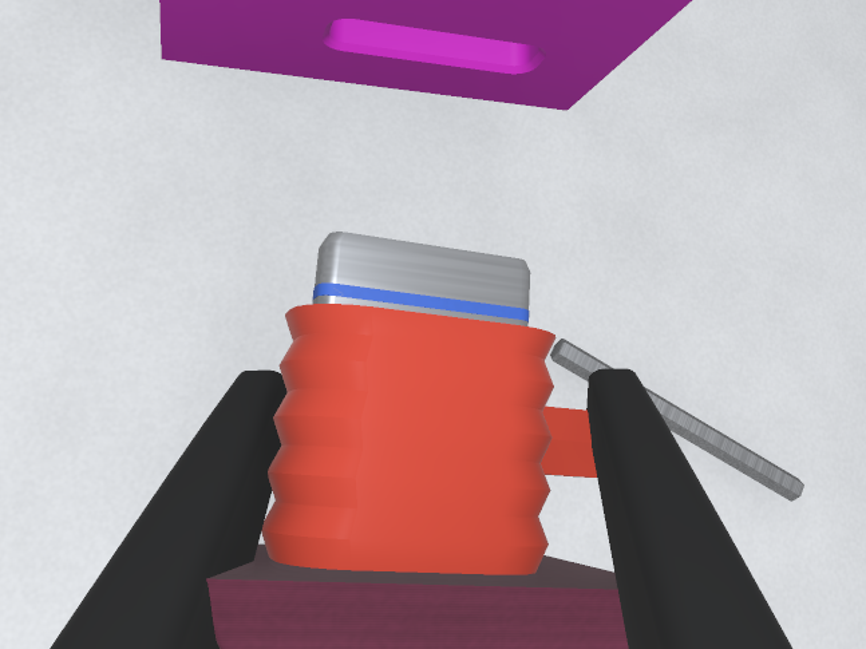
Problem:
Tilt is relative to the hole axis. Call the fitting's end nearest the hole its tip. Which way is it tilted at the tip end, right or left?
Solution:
right
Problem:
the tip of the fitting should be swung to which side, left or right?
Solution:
left
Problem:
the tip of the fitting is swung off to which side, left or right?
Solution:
right
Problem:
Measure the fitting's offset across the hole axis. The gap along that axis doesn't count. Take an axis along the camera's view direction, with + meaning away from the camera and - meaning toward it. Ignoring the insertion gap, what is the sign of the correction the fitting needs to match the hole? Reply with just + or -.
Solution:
-
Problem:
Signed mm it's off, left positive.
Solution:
1.0 mm
